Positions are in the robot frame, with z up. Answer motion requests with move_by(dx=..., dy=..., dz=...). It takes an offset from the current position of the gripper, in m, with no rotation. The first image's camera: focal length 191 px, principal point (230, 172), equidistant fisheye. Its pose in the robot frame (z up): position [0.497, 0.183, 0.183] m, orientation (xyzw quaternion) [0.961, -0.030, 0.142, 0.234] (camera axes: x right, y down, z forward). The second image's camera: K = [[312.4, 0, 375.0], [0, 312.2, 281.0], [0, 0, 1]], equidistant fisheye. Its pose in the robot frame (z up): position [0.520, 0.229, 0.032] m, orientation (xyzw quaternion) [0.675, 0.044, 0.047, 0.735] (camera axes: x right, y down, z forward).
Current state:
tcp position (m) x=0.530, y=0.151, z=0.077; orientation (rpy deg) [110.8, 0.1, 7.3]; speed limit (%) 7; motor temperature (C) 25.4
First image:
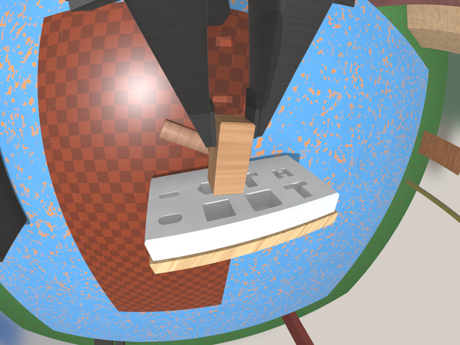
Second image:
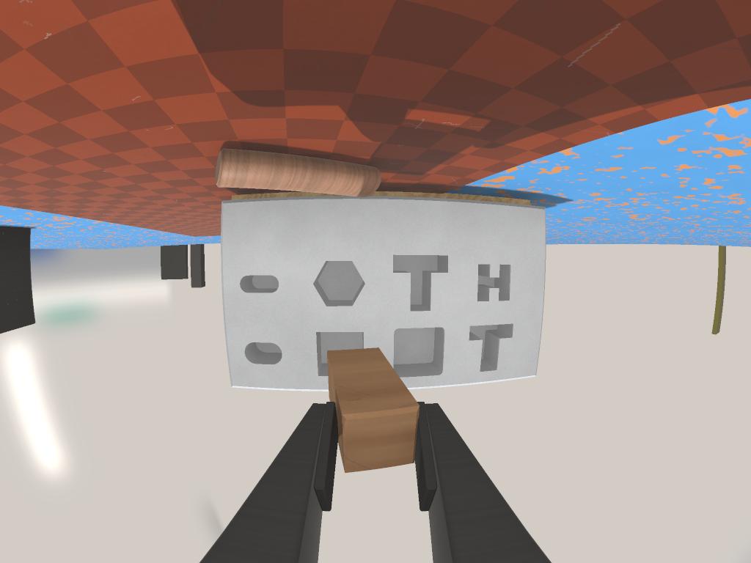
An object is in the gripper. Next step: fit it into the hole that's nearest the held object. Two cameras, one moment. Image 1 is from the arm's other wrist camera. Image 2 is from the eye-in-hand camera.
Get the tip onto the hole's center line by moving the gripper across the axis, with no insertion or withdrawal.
move_by(dx=-0.006, dy=0.000, dz=-0.001)

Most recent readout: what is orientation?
[110.8, 0.1, 7.3]
